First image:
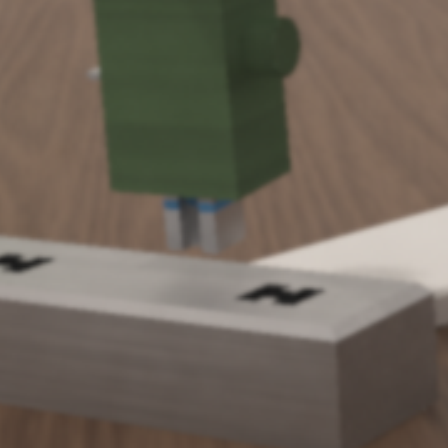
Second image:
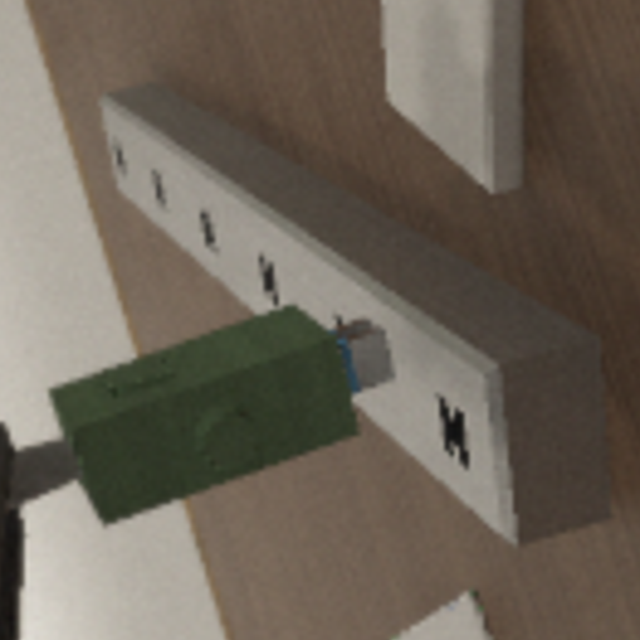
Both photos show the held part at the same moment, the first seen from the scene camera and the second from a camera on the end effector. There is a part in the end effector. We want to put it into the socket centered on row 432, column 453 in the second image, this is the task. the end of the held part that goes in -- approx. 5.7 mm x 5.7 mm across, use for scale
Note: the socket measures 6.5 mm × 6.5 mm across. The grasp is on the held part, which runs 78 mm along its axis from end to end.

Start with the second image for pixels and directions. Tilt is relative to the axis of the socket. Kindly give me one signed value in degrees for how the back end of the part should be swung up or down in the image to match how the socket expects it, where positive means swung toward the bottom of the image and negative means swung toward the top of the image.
-4°
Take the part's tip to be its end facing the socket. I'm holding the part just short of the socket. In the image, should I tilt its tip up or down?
Down
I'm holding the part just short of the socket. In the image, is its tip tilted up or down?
Up
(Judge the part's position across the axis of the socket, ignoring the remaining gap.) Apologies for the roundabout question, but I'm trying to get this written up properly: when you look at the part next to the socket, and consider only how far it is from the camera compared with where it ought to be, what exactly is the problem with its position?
It's too far from the camera
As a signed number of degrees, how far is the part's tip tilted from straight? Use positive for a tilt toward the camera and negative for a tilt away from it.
+2°
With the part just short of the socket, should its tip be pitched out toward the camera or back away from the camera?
Back away from the camera
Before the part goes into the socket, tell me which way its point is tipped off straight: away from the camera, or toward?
Toward
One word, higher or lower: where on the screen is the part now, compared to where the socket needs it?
higher
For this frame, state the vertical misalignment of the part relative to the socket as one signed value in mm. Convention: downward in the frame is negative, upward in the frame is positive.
+10 mm
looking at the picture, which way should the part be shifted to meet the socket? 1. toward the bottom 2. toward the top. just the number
1
